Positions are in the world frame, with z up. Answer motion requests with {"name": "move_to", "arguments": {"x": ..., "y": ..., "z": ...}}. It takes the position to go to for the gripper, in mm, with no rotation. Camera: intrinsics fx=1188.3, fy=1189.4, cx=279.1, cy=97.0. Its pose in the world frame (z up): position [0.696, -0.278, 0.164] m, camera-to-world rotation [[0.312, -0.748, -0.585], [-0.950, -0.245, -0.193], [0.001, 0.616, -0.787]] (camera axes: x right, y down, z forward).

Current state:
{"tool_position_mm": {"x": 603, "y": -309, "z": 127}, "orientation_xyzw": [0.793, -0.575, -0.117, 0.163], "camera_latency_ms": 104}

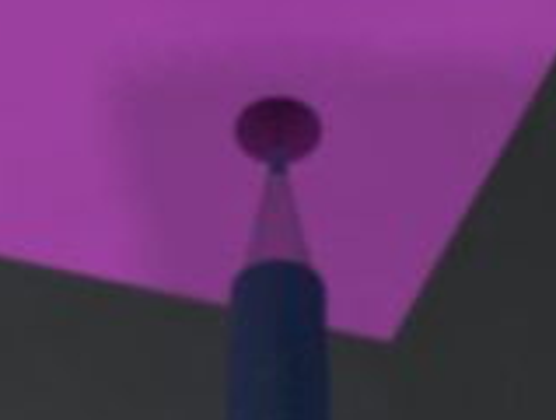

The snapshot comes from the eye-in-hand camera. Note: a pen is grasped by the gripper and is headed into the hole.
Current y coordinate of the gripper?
-309 mm
